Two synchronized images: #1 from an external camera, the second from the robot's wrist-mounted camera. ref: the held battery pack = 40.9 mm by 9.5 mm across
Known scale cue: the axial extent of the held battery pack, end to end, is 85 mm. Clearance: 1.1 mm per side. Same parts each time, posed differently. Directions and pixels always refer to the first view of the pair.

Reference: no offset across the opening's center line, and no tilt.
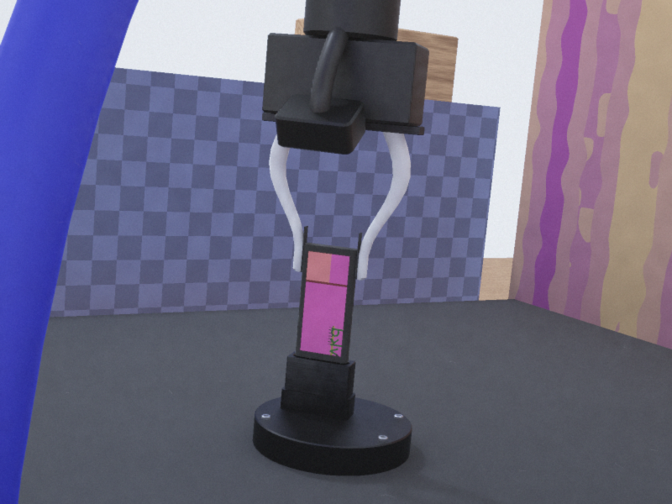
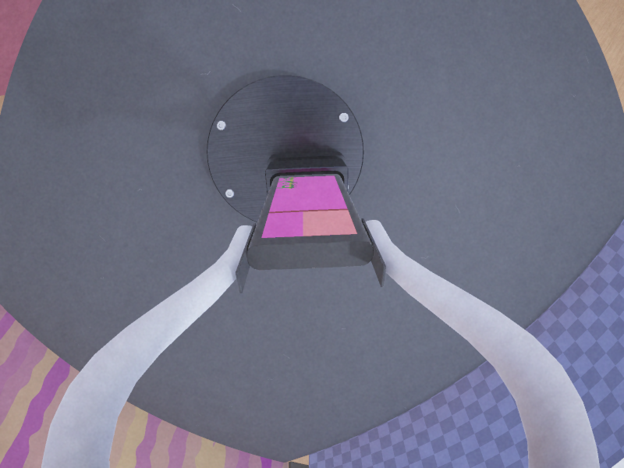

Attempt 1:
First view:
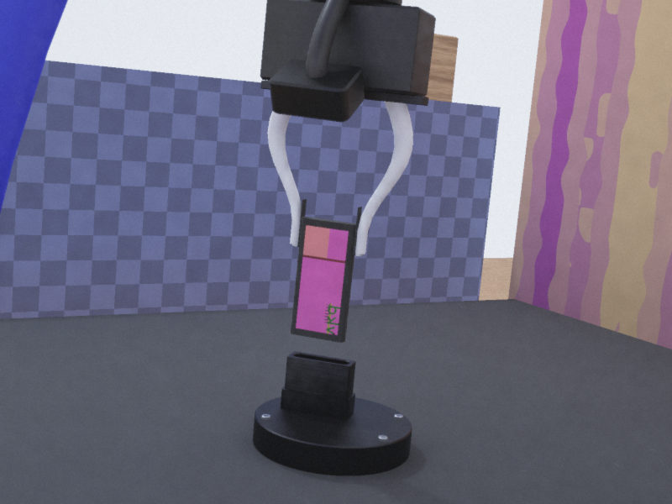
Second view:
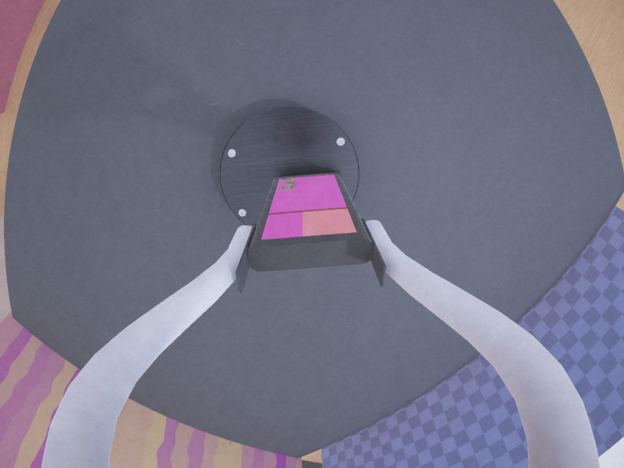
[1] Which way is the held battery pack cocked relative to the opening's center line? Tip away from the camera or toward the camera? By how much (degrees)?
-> 0°
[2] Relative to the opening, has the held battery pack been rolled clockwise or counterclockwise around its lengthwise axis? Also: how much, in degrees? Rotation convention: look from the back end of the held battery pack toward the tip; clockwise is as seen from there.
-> 0°
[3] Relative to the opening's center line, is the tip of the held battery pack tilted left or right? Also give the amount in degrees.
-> Left, 1°
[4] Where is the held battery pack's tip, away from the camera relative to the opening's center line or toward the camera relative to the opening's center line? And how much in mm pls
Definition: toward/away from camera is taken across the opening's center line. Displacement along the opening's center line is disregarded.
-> Toward, 21.8 mm
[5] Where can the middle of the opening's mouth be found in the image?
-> [321, 358]

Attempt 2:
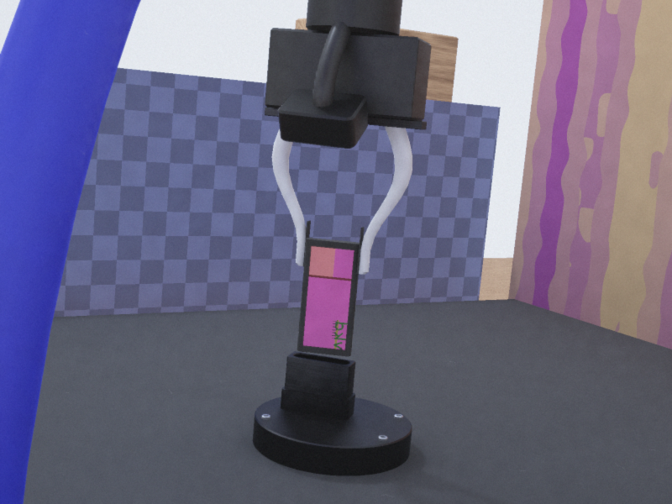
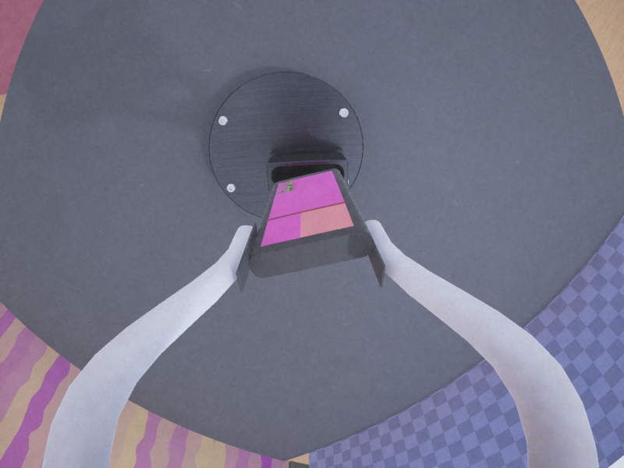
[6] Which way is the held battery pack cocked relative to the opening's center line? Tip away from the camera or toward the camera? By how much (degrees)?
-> 0°
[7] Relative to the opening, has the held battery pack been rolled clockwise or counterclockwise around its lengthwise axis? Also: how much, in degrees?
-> Counterclockwise, 11°
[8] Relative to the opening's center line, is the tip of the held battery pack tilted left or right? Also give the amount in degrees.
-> 0°
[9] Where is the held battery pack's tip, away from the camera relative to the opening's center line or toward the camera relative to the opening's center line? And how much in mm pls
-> Away, 2.9 mm
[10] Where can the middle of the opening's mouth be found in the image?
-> [321, 358]
